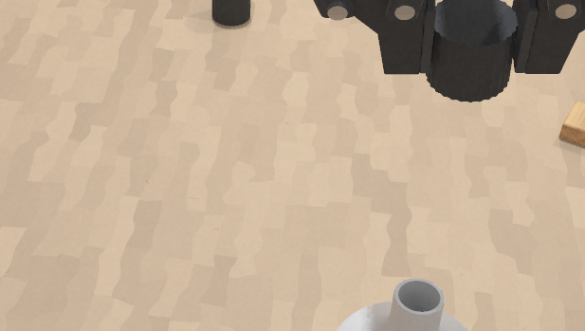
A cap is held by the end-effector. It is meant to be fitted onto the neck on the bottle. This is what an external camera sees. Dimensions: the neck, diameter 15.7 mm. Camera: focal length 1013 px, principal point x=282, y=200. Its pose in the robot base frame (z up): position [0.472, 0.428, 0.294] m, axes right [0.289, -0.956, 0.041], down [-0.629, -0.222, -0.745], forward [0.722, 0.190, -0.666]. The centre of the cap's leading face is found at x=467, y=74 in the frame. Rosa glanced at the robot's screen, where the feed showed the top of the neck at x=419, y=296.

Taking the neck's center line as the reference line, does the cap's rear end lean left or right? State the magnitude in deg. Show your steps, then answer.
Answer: Leading end at x=467, y=74
10 mm back along its center line: x=470, y=43
If it were straight, that would be at x=473, y=41
The difference has a component of 2.4 px left
At about 4.1 px/mm, that's 2.4 / 4.1 = 0.6 mm
Its rear end leans asin(0.6 / 10) = 3° that way, so its leading end points right
Final answer: Left, 3 degrees

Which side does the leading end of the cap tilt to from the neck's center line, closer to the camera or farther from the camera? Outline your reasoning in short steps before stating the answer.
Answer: If it were straight, the cap would be seen about 56° from end-on
It's seen about 50° from end-on
Its rear end leans 56 - 50 = 6° closer to the camera, so its leading end points farther from the camera
Final answer: Farther

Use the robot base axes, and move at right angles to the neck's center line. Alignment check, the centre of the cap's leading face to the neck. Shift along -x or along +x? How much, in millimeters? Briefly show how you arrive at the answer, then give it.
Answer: Move right ≈ -1.3 mm, along [0.05, -1.00, 0.00]
Move farther from the camera ≈ -2.9 mm, along [1.00, 0.05, 0.00]
x: -1.3 × 0.05 + -2.9 × 1.0 = -3.0 mm
Final answer: -x, 3.0 mm

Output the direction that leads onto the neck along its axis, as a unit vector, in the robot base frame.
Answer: [0.00, 0.00, -1.00]

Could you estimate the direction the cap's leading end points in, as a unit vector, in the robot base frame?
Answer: [0.11, -0.05, -0.99]

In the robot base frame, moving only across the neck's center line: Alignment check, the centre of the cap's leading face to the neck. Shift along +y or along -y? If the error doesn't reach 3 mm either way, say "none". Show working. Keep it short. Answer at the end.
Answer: Move right ≈ -1.3 mm, along [0.05, -1.00, 0.00]
Move farther from the camera ≈ -2.9 mm, along [1.00, 0.05, 0.00]
y: -1.3 × -1.0 + -2.9 × 0.05 = 1.2 mm
Final answer: none

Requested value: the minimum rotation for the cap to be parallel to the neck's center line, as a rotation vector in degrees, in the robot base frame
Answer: [3, 6, 0]

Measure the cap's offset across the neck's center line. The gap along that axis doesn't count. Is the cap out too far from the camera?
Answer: Yes
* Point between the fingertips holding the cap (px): x=469, y=48
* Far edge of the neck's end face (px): x=422, y=278
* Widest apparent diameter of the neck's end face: 52 px
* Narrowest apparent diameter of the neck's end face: 37 px
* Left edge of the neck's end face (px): x=393, y=290
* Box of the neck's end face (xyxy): [393, 277, 444, 315]
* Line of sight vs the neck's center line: 44 degrees
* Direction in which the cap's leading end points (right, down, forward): [0.04, 0.68, 0.73]
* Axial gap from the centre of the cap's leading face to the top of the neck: 79.7 mm
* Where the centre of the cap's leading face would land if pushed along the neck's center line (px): x=424, y=290
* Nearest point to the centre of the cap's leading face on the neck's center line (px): x=460, y=80
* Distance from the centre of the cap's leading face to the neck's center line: 3.2 mm
